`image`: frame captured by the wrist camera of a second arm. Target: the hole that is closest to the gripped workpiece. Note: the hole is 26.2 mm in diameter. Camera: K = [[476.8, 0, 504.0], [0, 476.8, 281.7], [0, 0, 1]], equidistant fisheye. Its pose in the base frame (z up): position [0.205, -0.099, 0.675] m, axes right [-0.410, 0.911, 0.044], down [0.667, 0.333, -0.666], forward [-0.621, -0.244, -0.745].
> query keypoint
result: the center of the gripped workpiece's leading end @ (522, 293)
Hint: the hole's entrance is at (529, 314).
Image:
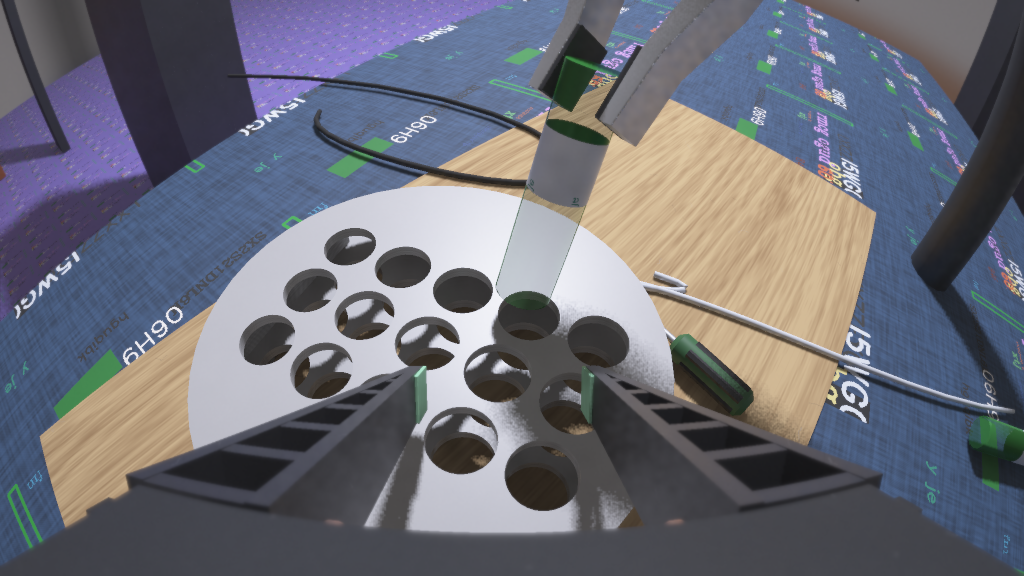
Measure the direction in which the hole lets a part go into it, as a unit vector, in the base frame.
[0.00, 0.00, -1.00]
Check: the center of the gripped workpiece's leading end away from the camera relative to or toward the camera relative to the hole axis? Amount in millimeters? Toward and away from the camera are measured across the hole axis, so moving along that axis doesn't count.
1.7 mm away
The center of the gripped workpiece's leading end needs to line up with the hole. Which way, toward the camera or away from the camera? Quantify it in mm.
1.7 mm toward
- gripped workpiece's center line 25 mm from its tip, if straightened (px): (527, 248)
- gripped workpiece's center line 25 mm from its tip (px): (540, 241)
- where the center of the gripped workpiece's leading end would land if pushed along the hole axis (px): (520, 310)
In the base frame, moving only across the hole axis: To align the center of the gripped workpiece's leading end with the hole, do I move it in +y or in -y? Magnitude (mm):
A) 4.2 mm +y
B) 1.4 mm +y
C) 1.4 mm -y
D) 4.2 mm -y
A
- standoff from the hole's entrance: 10.9 mm
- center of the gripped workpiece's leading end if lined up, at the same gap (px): (531, 297)
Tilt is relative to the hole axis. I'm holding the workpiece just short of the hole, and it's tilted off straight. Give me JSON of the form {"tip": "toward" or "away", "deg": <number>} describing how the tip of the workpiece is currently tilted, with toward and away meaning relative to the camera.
{"tip": "toward", "deg": 14.2}
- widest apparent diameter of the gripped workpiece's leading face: 51 px
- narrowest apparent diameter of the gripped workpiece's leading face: 29 px
